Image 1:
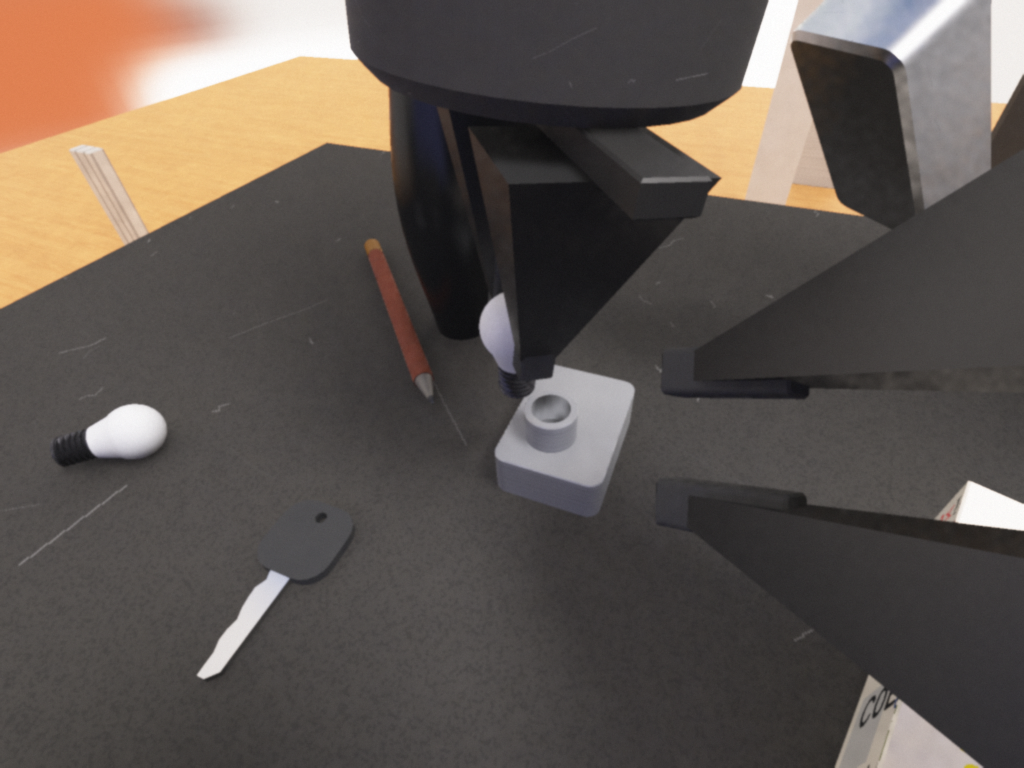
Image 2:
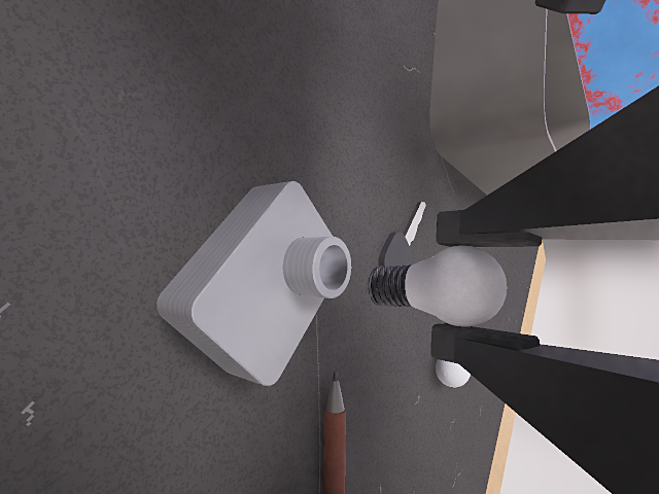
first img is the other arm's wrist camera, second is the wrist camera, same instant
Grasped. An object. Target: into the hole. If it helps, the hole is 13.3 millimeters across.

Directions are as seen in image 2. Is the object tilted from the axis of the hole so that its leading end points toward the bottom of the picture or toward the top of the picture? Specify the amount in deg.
Down, 4°
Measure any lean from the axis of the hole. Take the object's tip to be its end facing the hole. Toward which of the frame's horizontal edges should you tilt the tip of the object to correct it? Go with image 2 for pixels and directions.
Toward the top edge
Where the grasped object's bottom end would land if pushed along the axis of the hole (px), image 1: [518, 405]
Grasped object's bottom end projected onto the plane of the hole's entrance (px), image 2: [352, 283]
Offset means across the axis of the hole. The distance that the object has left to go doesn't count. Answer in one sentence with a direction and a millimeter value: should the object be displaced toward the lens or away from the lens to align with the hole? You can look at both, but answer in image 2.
It should be displaced 10.0 mm toward the lens.
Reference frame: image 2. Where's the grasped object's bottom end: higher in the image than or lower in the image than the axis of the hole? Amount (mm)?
Lower, 4.6 mm
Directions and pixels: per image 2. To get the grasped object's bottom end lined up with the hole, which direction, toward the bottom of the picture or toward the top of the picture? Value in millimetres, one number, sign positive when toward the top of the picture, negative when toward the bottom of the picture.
4.6
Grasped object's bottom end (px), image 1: [517, 386]
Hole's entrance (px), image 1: [550, 408]
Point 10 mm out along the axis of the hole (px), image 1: [551, 386]
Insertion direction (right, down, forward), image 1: [0.04, 0.73, 0.68]
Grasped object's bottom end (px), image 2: [377, 285]
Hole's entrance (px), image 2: [334, 267]
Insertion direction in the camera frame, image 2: [-0.78, 0.00, 0.63]
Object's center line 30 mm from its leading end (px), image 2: [482, 285]
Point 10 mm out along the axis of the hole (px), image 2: [362, 268]
